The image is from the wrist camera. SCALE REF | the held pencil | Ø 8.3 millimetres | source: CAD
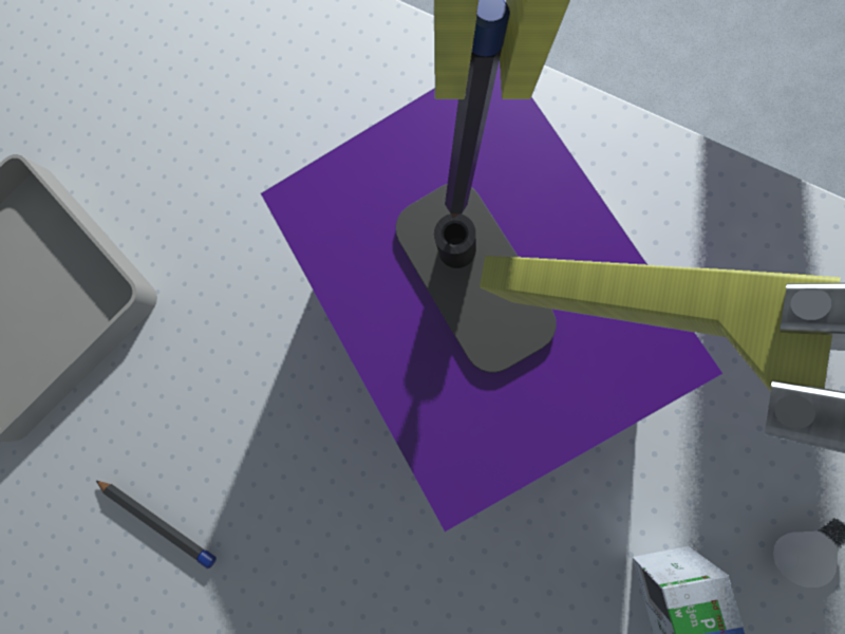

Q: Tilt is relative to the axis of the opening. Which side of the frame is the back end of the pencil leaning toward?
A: Right
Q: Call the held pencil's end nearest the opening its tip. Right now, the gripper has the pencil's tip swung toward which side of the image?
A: Left
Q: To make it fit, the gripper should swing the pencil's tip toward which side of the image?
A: Right
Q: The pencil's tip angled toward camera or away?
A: toward
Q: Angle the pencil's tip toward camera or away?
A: away
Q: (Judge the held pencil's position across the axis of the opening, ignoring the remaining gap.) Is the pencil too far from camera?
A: Yes
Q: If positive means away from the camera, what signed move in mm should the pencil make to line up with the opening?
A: -5.3 mm
